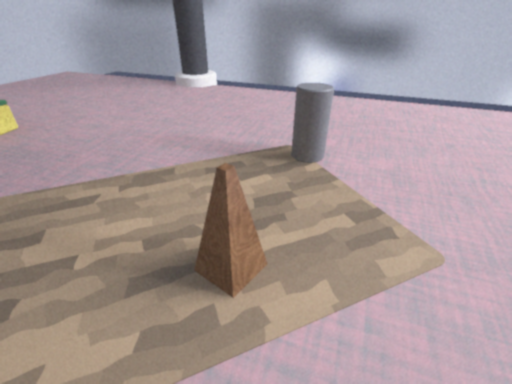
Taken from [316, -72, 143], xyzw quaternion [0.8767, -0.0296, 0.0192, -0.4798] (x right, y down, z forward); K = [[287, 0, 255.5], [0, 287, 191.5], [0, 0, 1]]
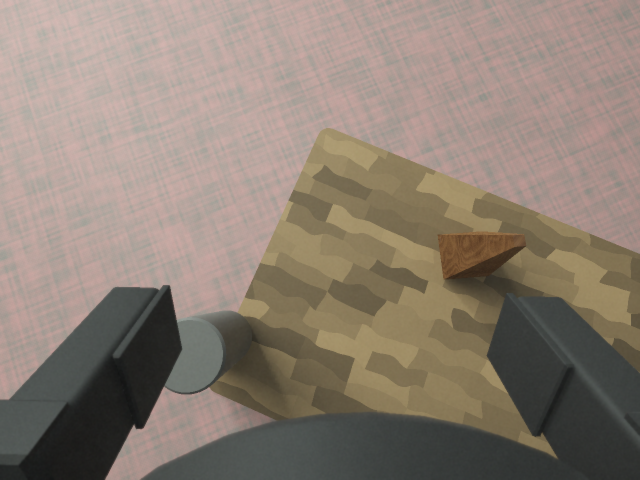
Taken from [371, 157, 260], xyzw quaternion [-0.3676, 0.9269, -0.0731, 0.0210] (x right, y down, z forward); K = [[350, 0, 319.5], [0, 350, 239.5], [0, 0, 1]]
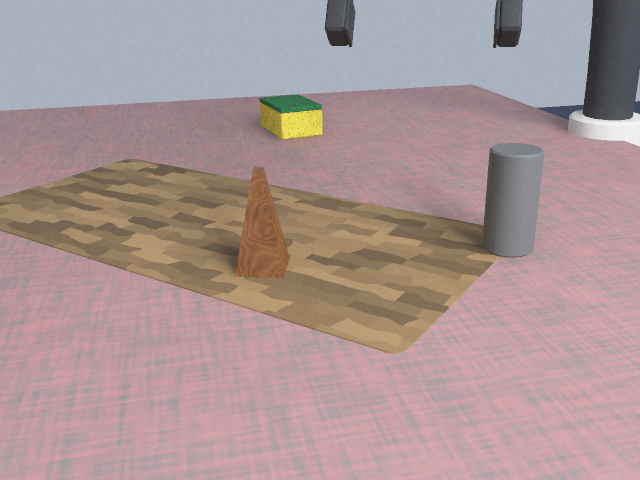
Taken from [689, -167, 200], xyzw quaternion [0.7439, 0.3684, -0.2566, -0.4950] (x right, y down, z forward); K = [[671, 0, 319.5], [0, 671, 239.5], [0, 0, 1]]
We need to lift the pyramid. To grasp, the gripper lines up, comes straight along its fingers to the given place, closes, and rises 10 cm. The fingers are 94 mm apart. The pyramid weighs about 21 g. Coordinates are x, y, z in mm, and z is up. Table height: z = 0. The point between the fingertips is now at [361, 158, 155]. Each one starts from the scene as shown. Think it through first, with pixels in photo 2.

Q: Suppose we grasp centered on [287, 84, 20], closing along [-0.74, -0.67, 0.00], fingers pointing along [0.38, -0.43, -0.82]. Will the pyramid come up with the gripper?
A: Open fingertips: [409, 299] and [546, 302]
Their height above the table: 20 mm
Way in: clear.
Between the pads: nothing. They close 14 mm short of it.
Answer: No

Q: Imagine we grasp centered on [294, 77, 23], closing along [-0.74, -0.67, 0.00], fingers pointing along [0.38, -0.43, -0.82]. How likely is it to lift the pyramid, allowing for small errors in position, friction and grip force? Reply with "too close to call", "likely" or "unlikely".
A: Open fingertips: [409, 284] and [547, 287]
Their height above the table: 23 mm
Way in: clear.
Between the pads: nothing. They close 1 mm short of it.
Answer: unlikely

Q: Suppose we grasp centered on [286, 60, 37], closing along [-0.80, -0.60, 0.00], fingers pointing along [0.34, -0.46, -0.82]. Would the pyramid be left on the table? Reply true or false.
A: Open fingertips: [443, 266] and [589, 282]
Their height above the table: 37 mm
Way in: clear.
The fingers overlap it by 7 mm from their tips.
They meet a corner or a slope.
That's too steep for friction to hold.
Answer: true

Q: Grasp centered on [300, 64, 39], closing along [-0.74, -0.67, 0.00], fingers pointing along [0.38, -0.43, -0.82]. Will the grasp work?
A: Open fingertips: [422, 262] and [568, 265]
Their height above the table: 39 mm
Way in: clear.
The fingers overlap it by 12 mm from their tips.
Width at the pads: 18 mm
Once gripped, the pads press on it about 15° from head-on.
Weight: about 21 g
Center of mass: [476, 251]
The pads can hold that.
Answer: Yes
